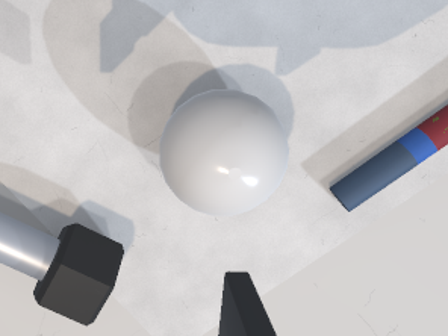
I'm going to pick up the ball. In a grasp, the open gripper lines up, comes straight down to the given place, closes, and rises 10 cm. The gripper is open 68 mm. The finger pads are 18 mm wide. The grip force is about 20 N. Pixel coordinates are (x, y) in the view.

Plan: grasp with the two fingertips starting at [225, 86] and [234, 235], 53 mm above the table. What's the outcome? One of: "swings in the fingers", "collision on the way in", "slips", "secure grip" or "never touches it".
slips
